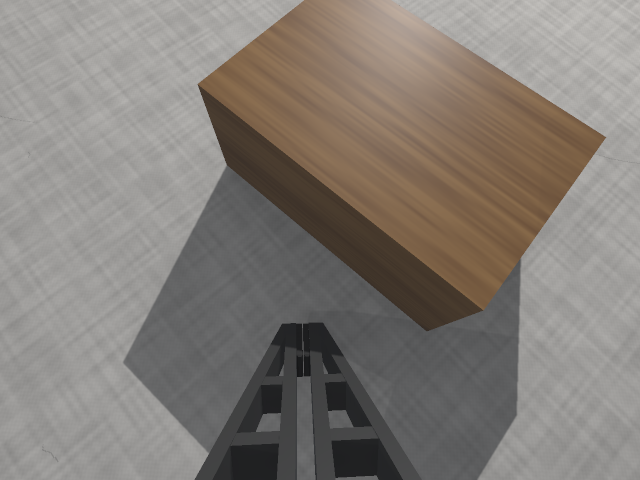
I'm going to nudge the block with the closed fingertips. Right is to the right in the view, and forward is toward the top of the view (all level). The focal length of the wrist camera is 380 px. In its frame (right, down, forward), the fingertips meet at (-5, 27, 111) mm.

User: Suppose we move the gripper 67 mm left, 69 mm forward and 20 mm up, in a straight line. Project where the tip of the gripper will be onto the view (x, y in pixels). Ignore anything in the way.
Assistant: (78, 85)

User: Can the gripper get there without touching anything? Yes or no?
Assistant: Yes

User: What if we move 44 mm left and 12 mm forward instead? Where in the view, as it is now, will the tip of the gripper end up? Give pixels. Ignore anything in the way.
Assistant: (156, 290)
